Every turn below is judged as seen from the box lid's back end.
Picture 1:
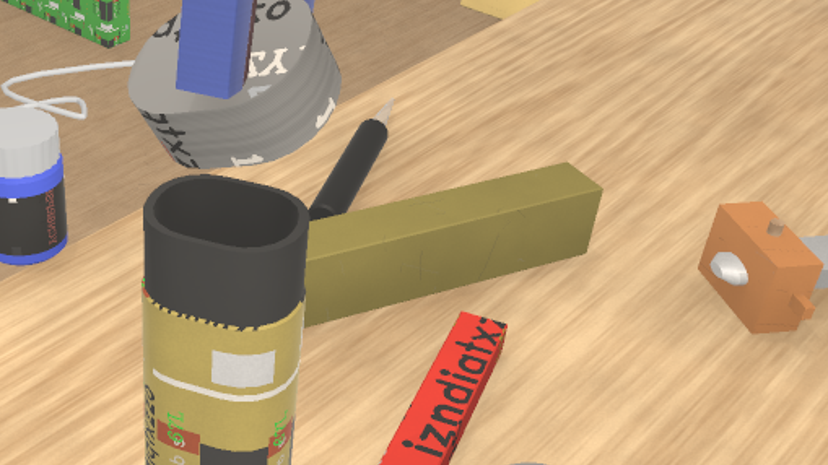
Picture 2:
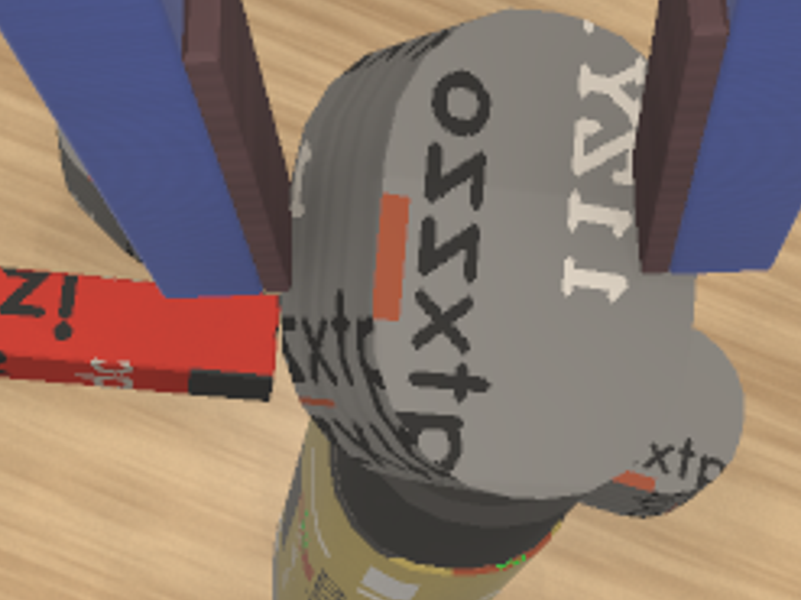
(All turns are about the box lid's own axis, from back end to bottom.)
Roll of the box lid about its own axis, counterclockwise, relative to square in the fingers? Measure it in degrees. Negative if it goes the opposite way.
-9
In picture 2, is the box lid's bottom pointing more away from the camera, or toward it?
away
